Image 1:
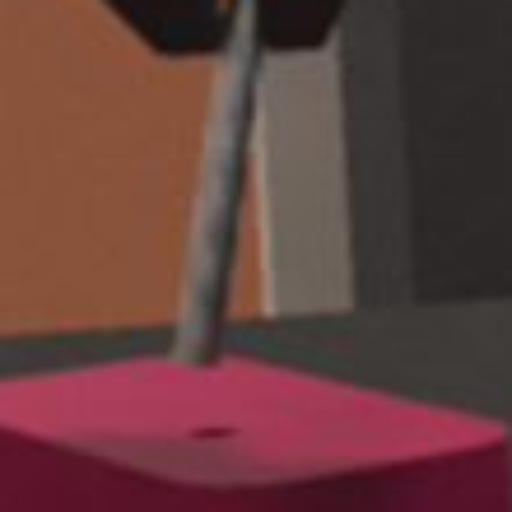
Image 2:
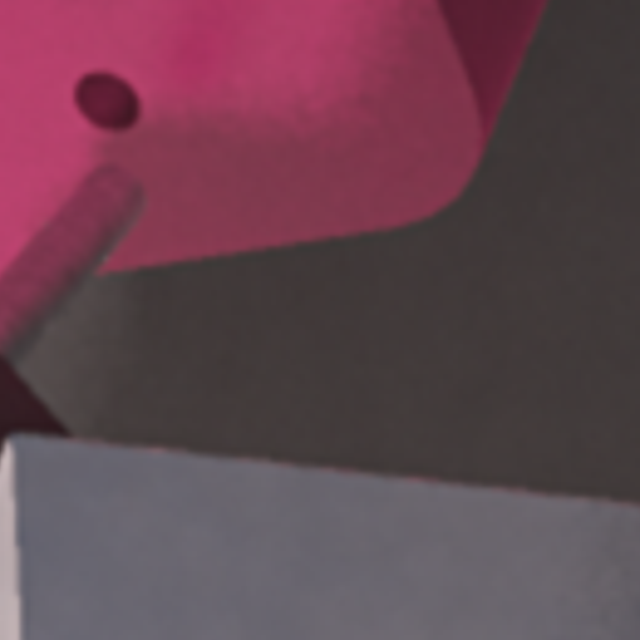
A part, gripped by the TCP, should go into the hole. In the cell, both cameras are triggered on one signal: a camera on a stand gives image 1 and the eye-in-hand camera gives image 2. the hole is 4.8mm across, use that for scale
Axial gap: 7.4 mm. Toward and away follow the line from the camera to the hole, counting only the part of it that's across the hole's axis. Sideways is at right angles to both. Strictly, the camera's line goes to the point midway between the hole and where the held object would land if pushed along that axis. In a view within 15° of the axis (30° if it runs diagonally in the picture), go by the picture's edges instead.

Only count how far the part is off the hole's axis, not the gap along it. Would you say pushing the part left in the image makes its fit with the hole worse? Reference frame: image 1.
Yes

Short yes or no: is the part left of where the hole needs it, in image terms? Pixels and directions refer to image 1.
Yes

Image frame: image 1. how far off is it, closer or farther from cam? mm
closer, 3 mm

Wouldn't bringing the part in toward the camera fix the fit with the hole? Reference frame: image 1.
No

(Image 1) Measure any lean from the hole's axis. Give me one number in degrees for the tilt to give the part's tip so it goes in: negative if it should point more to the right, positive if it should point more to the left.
-12°

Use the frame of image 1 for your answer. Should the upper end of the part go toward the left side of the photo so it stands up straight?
Yes
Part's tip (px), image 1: [196, 363]
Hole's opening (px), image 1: [214, 432]
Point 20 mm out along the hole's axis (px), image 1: [202, 227]
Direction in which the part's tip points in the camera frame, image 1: [-0.14, 0.99, -0.04]
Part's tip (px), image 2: [114, 196]
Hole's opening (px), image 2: [107, 101]
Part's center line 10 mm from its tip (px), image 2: [56, 264]
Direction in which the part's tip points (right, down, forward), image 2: [0.41, -0.50, 0.76]
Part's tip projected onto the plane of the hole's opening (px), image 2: [153, 130]
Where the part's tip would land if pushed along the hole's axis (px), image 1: [200, 440]

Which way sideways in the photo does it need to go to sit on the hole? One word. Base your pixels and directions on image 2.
left

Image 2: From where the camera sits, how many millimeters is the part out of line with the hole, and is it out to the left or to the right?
4 mm, to the right
